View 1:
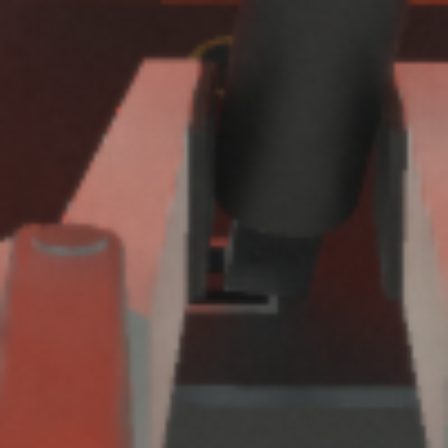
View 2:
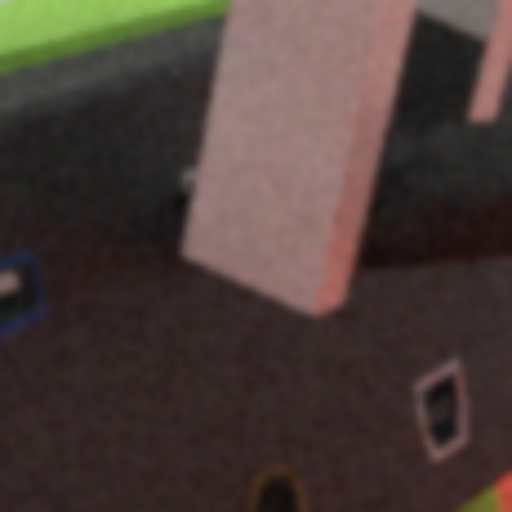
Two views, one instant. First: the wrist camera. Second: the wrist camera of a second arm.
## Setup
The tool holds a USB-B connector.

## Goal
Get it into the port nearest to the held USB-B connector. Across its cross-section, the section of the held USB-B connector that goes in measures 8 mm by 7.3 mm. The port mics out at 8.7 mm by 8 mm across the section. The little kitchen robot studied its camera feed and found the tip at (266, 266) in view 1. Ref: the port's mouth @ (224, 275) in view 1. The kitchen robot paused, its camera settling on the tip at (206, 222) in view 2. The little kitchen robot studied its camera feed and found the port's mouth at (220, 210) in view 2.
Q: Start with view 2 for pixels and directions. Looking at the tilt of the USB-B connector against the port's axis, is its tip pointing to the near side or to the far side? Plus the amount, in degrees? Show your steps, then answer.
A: Tip at (206, 222)
30 mm back along its center line: (444, 194)
If it were straight, that would be at (472, 213)
The difference has a component of 22.8 px to the near side
At about 5.22 px/mm, that's 22.8 / 5.22 = 4.4 mm
Its tail end leans asin(4.4 / 30) = 8° that way, so its tip points to the far side
Answer: Far side, 8 deg
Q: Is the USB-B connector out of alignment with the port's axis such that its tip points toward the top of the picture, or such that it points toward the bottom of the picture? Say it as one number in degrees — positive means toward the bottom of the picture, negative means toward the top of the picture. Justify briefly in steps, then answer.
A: Tip at (206, 222)
30 mm back along its center line: (444, 194)
If it were straight, that would be at (472, 213)
The difference has a component of 20.0 px toward the top of the picture
At about 10.6 px/mm, that's 20.0 / 10.6 = 1.9 mm
Its tail end leans asin(1.9 / 30) = 4° that way, so its tip points toward the bottom of the picture
Answer: +4
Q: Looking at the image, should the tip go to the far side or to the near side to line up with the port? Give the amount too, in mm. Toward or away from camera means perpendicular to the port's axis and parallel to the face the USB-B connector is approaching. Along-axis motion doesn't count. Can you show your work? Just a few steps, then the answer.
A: View 2: tip at (206, 222), port at (220, 210)
View 1: tip at (266, 266), port at (224, 275)
Let g be the gap along the axis, d the offset away from view 2's camera, and s the offset downward in view 2
s ≈ 1.2 mm
In view 2 it looks -1.4 mm out along the axis: 0.82 g + 0.57 d = -1.4
In view 1 it looks 4.1 mm across the axis (right is positive): -0.97 d + 0.25 s = 4.1
Solving: g = 1.0 mm, d = -3.9 mm
Answer: Far side, 3.9 mm
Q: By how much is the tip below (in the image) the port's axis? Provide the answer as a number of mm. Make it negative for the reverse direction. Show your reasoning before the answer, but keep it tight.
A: Tip at (206, 222), port at (220, 210)
Gap along the axis ≈ 0.9 mm
Pushed straight in, it lands at (198, 223)
Its miss has a component of 11.6 px toward the bottom of the picture
Scale that way ≈ 10.03 px/mm
Offset = 11.6 / 10.03 = 1.2 mm
Answer: +1.2
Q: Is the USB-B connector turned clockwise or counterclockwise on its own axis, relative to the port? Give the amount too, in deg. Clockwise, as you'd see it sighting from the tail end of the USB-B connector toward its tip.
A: 0 deg
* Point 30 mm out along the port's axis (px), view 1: (221, 35)
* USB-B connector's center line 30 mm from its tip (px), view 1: (313, 49)
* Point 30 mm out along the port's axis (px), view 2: (482, 201)
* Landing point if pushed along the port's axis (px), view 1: (266, 273)
